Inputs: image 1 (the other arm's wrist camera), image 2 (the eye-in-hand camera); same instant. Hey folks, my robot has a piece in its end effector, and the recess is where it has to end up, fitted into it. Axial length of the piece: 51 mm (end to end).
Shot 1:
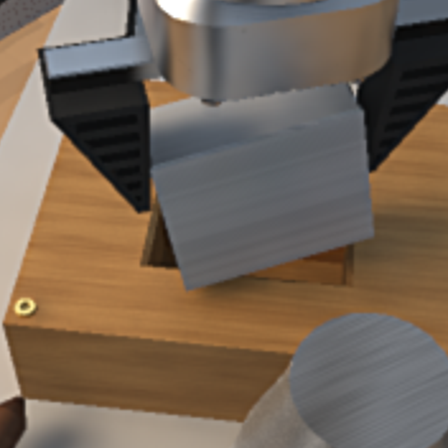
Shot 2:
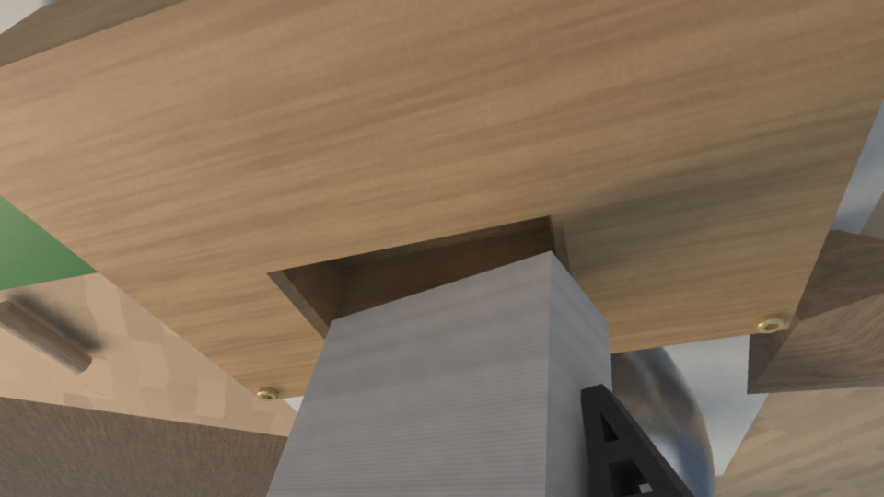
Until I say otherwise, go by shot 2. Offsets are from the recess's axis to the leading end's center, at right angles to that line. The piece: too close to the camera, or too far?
Too far
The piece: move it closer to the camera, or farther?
Closer
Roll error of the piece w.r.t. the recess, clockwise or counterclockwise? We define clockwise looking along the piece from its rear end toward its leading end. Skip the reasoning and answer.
Counterclockwise
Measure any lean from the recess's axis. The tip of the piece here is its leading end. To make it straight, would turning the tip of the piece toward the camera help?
No
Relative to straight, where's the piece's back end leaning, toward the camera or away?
It's leaning away from the camera.
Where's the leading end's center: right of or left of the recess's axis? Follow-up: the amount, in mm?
Right, 7.2 mm
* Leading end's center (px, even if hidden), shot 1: (270, 236)
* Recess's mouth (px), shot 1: (250, 237)
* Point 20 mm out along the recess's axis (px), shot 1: (251, 194)
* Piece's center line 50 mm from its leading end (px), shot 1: (246, 114)
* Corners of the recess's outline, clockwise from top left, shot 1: (161, 197), (349, 214), (346, 281), (147, 262)
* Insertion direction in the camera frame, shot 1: [-0.01, 0.68, 0.73]
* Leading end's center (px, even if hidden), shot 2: (458, 318)
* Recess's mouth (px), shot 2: (426, 289)
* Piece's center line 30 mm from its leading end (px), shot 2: (433, 458)
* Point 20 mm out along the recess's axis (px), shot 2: (423, 369)
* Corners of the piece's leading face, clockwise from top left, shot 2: (338, 318), (549, 251), (601, 317), (397, 362)
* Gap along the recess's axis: 6.3 mm
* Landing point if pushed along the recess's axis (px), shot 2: (457, 295)
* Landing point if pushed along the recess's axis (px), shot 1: (269, 250)
